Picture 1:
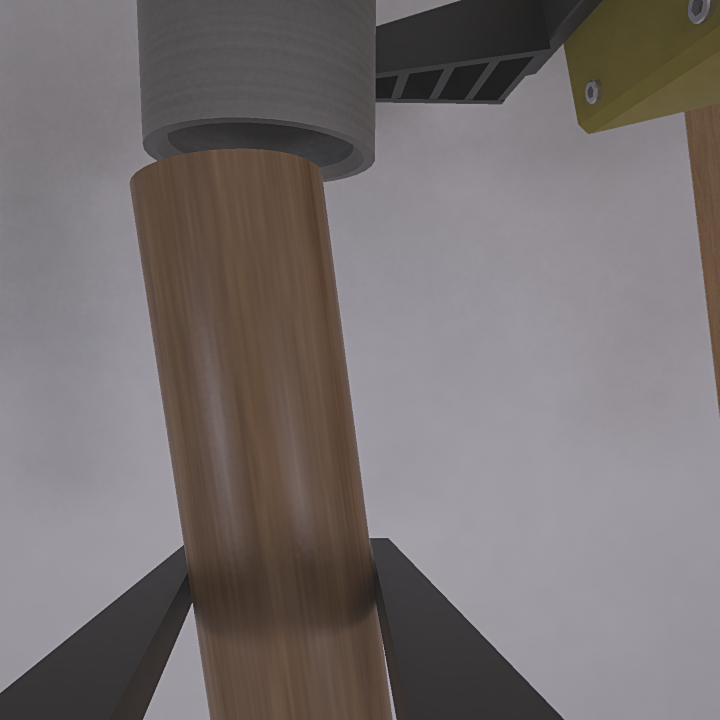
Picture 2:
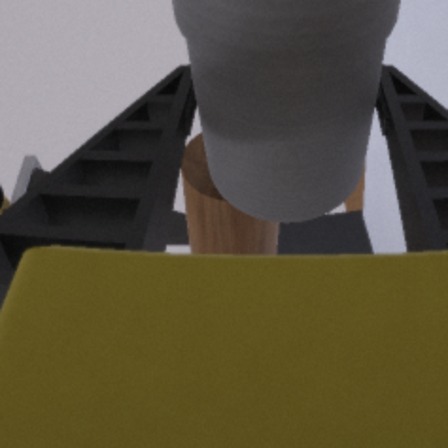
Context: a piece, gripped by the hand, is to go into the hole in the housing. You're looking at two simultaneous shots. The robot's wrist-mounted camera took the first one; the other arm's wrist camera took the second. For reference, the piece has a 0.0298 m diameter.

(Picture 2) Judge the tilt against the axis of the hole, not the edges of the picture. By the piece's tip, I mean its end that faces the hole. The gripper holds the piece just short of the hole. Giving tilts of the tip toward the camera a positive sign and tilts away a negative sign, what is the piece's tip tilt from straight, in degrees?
-7°
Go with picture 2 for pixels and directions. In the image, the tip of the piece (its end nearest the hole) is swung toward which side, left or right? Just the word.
right
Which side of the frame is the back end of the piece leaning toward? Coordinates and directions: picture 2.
Left
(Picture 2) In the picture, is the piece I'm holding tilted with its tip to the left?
No
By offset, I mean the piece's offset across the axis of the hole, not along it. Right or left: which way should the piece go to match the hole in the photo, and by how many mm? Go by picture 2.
Right, 15 mm
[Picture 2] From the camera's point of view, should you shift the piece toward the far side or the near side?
The near side
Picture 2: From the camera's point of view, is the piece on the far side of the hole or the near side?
The far side
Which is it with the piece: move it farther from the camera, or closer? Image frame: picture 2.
Move it closer to the camera, 5 mm.
